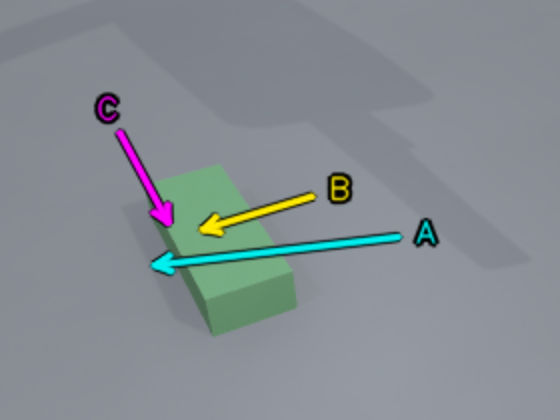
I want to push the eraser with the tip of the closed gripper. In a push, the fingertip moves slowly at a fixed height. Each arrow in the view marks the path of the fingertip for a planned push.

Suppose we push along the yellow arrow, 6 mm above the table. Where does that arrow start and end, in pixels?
From [312, 196] to [203, 229]

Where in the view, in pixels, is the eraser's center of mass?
[216, 243]

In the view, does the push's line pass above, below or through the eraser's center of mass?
Above it

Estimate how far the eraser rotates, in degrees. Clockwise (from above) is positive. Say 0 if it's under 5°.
-27
